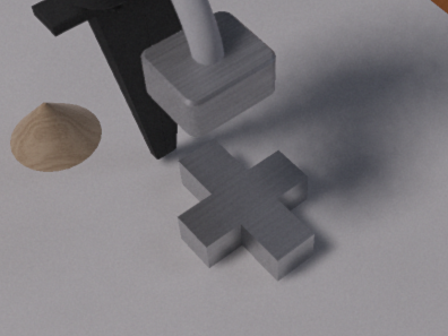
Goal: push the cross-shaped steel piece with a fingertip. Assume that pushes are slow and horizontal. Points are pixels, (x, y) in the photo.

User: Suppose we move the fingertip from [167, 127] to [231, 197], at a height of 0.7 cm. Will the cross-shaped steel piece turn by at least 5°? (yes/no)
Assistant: no
